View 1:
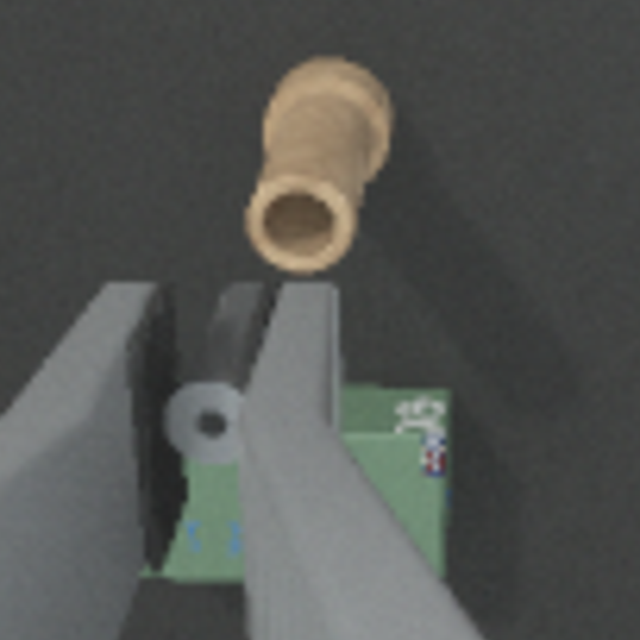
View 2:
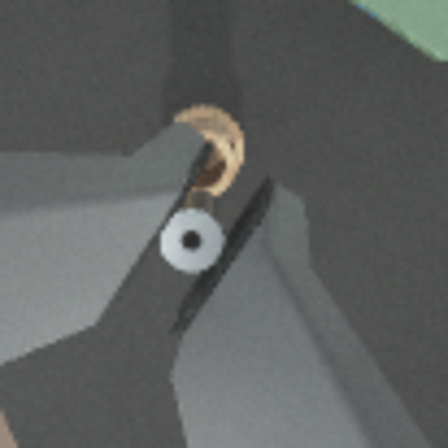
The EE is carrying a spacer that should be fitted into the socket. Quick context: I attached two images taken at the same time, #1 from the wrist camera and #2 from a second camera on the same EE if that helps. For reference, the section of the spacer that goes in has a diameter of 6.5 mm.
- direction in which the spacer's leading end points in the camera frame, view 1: [0.03, -0.50, 0.87]
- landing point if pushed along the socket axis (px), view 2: [199, 185]
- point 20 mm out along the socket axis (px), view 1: [276, 308]
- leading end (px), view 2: [197, 208]
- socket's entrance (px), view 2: [202, 164]
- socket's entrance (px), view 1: [299, 226]

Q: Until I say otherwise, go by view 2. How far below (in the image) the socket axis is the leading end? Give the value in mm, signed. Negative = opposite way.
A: 3.8

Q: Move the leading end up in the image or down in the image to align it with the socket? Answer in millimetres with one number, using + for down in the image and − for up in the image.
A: -3.8
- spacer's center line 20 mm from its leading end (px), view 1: [217, 405]
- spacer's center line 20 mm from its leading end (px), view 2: [192, 235]
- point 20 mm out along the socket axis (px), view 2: [201, 178]
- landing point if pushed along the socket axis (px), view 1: [284, 198]
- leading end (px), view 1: [250, 309]
